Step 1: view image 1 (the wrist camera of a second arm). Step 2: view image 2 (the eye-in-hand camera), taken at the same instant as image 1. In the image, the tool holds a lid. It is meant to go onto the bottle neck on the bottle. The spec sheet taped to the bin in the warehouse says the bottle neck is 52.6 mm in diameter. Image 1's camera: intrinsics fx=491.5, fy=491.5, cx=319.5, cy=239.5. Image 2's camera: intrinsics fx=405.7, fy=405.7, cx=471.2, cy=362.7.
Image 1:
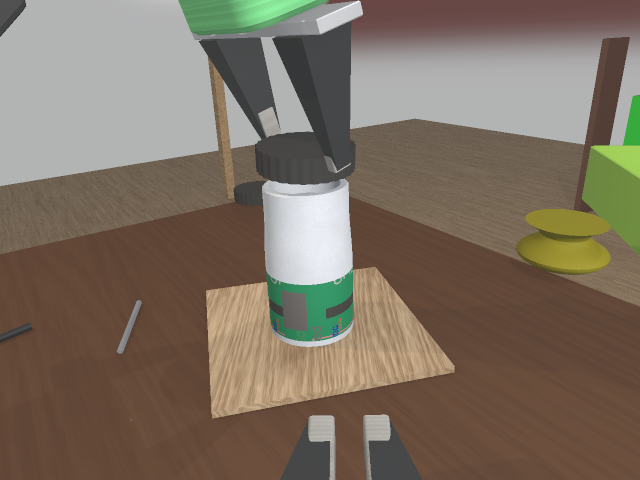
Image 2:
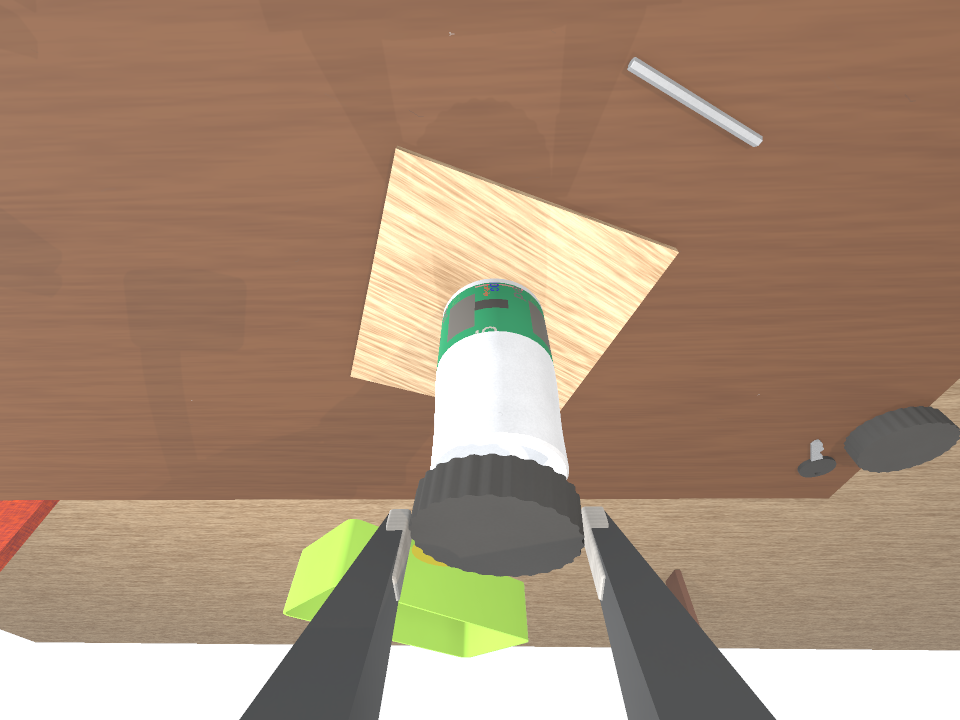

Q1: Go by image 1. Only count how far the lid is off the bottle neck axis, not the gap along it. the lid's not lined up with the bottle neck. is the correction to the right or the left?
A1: to the left
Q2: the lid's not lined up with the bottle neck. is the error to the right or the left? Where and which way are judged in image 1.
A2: to the right
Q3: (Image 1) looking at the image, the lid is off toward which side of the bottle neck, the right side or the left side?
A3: the right side
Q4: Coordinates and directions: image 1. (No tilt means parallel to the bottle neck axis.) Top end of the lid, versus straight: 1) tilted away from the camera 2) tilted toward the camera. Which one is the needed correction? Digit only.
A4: 1
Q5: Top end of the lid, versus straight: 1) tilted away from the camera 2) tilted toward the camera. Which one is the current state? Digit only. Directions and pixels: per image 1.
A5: 2
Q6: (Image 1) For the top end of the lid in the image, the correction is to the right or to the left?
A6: left
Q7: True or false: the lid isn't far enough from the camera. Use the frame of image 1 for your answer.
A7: True
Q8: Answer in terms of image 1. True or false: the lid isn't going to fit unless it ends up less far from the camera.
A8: False
